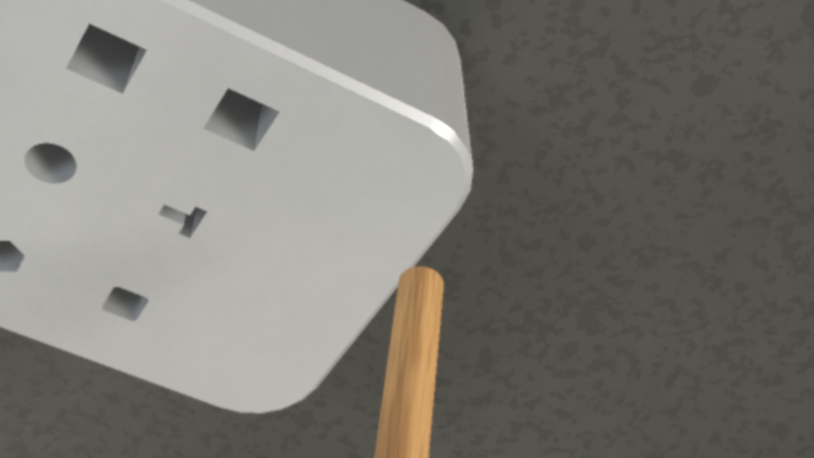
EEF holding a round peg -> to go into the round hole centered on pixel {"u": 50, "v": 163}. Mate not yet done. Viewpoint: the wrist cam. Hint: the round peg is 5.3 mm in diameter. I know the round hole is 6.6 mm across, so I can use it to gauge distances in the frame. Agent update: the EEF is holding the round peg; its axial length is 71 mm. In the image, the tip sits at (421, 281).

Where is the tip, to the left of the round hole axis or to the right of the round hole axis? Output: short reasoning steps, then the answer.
Tip at (421, 281), round hole at (50, 163)
Gap along the axis ≈ 16.4 mm
Pushed straight in, it lands at (417, 191)
Its miss has a component of 365.9 px right
Scale that way ≈ 7.83 px/mm
Offset = 365.9 / 7.83 = 46.7 mm
Answer: right

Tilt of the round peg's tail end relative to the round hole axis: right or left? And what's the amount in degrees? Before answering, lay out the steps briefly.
Tip at (421, 281)
20 mm back along its center line: (405, 418)
If it were straight, that would be at (427, 420)
The difference has a component of 21.3 px left
At about 9.65 px/mm, that's 21.3 / 9.65 = 2.2 mm
Its tail end leans asin(2.2 / 20) = 6° that way, so its tip points right
Answer: 6 degrees left
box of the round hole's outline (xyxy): [24, 143, 76, 183]
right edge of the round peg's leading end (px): (443, 286)
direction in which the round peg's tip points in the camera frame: [0.09, -0.52, 0.85]
